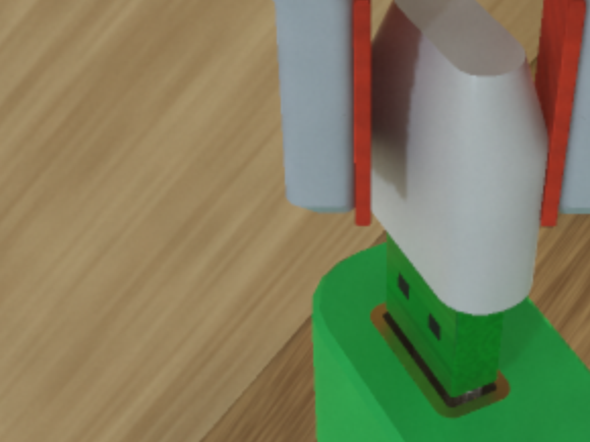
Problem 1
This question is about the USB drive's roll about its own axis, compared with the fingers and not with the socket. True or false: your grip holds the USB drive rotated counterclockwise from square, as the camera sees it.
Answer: True

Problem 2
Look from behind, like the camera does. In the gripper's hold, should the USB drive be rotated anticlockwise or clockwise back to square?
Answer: It should be rotated clockwise by 27 degrees.
